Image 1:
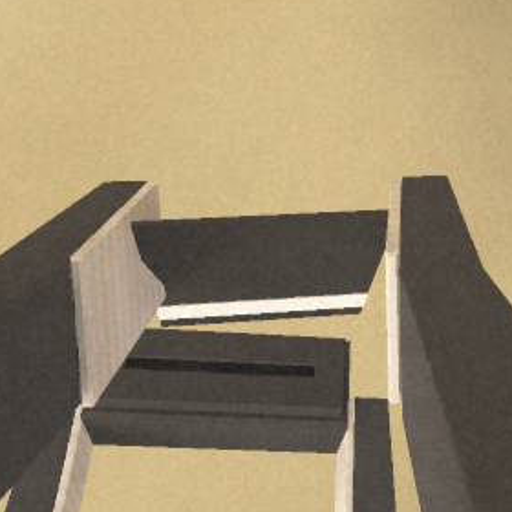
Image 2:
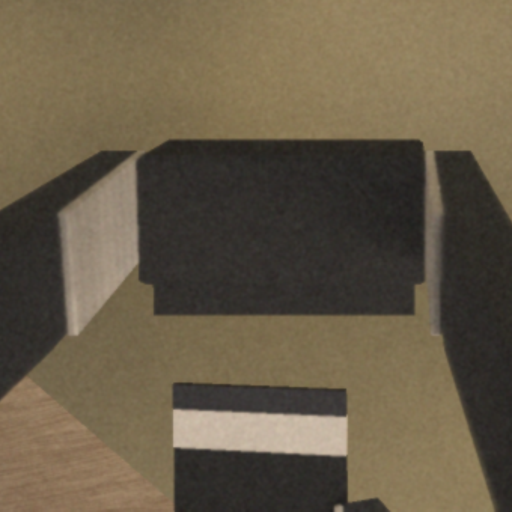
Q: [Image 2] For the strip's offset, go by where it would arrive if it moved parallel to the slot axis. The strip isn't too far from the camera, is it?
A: Yes, it is.
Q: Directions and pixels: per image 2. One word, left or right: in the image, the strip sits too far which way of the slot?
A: left
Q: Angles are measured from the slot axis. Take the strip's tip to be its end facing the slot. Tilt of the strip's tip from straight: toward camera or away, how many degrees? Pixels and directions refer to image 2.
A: Away, 5°
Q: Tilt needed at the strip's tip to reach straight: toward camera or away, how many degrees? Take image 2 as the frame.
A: Toward, 5°
